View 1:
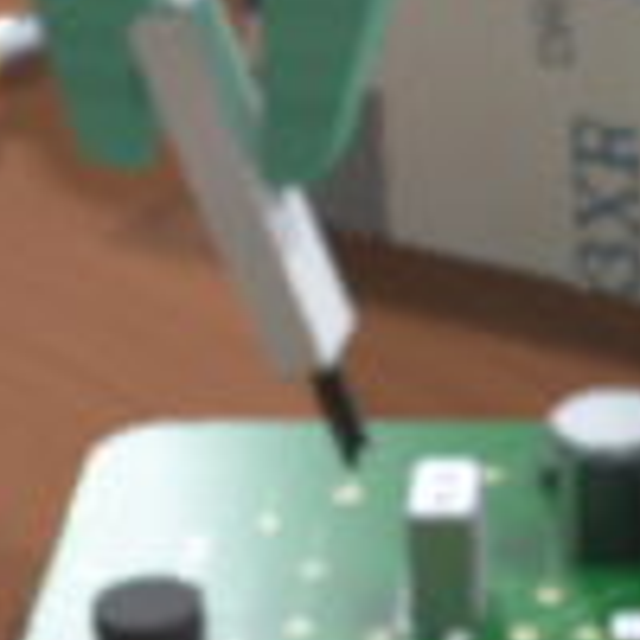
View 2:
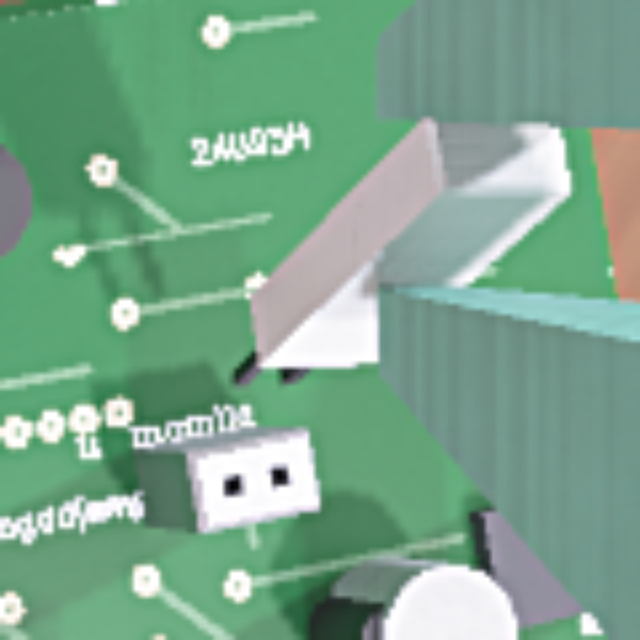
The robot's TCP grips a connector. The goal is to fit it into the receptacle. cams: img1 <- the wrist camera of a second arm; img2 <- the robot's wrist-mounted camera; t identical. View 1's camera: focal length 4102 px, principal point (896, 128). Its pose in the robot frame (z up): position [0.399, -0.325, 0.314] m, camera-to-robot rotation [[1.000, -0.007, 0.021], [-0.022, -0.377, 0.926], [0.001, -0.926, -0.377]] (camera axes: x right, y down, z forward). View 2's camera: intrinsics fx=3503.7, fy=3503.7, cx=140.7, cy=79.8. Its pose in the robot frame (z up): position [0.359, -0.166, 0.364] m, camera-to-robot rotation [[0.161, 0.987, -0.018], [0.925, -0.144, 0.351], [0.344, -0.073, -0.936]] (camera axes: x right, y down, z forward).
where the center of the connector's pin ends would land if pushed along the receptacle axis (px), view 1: (360, 484)
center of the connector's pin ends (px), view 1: (359, 457)
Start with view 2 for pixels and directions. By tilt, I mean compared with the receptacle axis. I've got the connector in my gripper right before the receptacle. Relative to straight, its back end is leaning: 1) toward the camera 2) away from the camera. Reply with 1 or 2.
1
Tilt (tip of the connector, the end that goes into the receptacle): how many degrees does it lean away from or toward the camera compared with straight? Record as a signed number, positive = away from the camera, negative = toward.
3°
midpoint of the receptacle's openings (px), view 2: (257, 481)
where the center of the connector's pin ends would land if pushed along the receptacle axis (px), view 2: (249, 378)
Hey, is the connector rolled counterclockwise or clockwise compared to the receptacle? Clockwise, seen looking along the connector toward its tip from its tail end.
clockwise
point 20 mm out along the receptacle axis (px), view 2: (424, 496)
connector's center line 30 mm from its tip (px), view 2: (493, 158)
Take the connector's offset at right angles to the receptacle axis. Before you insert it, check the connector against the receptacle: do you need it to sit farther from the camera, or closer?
Farther
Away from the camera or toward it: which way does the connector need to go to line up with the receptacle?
away
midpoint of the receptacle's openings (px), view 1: (444, 486)
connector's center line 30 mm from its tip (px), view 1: (172, 15)
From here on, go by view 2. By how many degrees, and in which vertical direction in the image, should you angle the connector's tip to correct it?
18° up
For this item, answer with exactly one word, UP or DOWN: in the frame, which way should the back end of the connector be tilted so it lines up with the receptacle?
DOWN
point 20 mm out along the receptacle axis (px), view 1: (430, 183)
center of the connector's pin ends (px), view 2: (262, 378)
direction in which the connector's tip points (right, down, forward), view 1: [0.32, 0.88, 0.34]
